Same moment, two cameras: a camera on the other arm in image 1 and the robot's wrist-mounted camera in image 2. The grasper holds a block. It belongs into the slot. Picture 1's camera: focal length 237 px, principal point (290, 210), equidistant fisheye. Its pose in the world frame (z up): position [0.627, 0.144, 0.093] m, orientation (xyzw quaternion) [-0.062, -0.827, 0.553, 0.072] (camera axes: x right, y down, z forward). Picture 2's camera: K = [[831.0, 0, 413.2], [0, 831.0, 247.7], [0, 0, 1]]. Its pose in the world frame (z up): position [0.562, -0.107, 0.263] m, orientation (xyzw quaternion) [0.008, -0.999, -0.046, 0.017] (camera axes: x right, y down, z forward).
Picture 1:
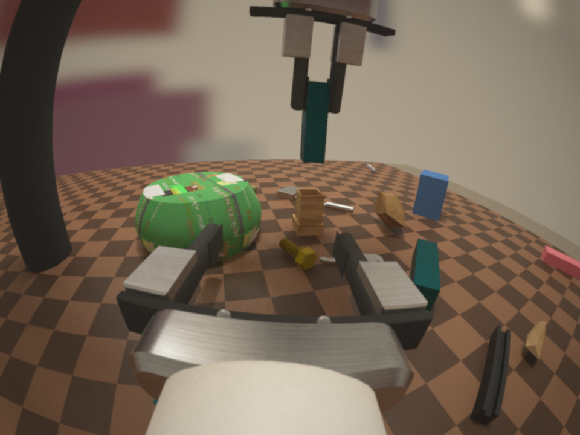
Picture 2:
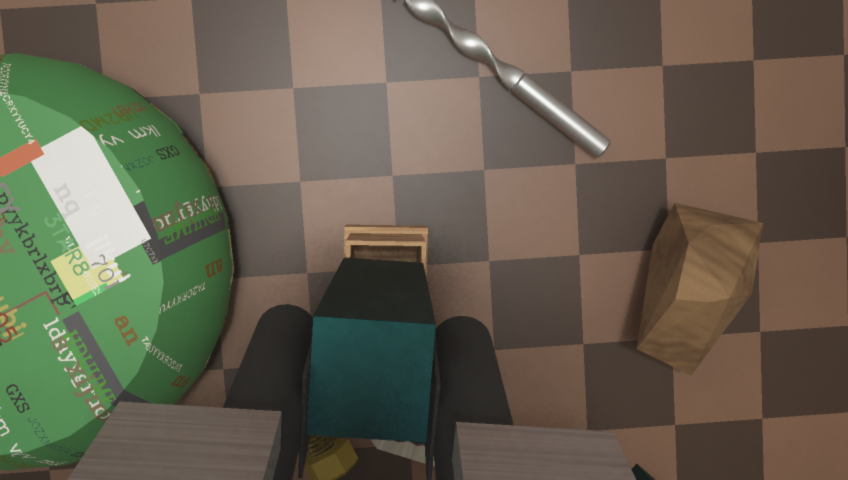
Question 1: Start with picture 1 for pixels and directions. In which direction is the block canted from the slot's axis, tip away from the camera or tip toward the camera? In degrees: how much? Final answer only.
away, 2°
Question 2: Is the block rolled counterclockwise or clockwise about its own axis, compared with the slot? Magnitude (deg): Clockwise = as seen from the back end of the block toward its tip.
clockwise, 3°
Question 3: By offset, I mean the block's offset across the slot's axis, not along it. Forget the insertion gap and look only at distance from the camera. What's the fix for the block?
Move it away from the camera.
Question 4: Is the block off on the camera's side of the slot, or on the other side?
the camera's side
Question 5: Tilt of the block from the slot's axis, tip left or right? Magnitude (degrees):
0°
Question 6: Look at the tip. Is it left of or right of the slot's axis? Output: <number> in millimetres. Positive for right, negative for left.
-1.0
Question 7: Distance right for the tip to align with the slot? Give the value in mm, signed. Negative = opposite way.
1.0
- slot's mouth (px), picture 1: (310, 192)
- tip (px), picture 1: (311, 160)
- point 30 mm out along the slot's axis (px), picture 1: (312, 162)
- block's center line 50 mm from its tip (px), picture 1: (314, 109)
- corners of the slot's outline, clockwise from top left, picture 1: (298, 189), (317, 189), (323, 195), (302, 195)
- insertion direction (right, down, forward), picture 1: [-0.05, 0.92, 0.38]
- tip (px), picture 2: (380, 299)
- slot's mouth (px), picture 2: (385, 280)
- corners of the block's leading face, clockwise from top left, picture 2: (343, 257), (423, 262), (417, 340), (338, 335)
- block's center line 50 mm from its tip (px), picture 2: (375, 344)
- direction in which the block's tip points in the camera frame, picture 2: [-0.02, -0.12, 0.99]
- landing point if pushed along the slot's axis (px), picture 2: (381, 282)
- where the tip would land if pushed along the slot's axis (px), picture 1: (309, 192)
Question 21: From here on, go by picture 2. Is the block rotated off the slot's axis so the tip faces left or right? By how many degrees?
right, 1°
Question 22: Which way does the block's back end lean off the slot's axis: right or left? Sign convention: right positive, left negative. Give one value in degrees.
-1
